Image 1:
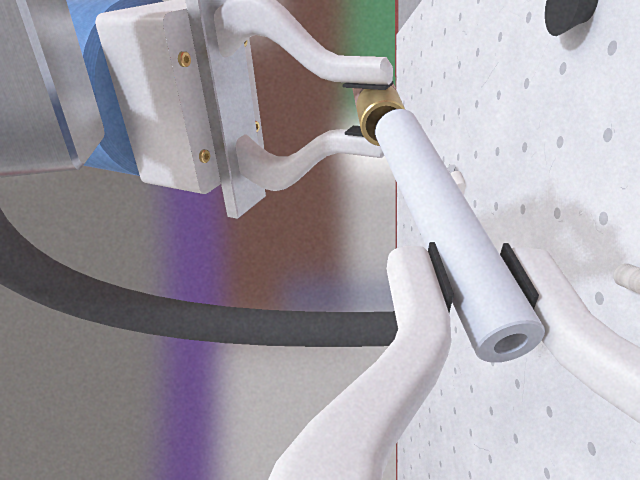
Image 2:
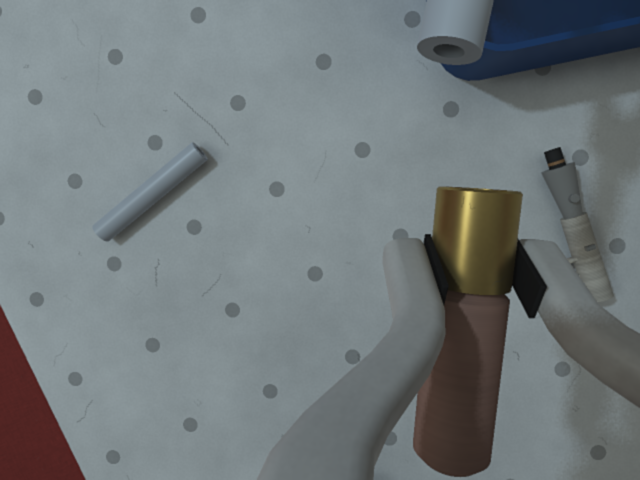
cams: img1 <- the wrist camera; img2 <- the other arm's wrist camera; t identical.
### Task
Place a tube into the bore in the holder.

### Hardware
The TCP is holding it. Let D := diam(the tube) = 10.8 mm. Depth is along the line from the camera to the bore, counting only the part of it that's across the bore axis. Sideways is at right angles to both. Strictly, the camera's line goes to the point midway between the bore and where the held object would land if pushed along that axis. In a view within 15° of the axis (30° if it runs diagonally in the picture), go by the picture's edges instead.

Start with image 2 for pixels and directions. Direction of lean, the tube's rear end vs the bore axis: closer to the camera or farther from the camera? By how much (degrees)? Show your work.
If it were straight, the tube would be seen about 104° from end-on
It's seen about 114° from end-on
Its rear end leans 114 - 104 = 10° farther from the camera, so its tip points closer to the camera
=> farther, 10 degrees
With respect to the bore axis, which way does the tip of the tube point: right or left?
left
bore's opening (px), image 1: (384, 124)
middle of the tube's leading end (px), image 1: (396, 128)
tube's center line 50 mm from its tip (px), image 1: (474, 276)
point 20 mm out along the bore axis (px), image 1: (393, 152)
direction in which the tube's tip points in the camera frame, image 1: [-0.16, -0.68, 0.72]
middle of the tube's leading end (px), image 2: (448, 51)
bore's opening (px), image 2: (478, 188)
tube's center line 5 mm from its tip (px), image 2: (455, 22)
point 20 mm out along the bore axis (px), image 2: (491, 70)
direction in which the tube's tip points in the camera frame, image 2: [-0.21, 0.98, 0.00]
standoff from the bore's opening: 22.7 mm
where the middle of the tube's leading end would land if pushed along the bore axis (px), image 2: (436, 186)
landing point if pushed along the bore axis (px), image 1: (385, 99)
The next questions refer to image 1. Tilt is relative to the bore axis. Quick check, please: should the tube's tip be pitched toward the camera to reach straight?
No
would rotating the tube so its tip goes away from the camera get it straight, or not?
yes
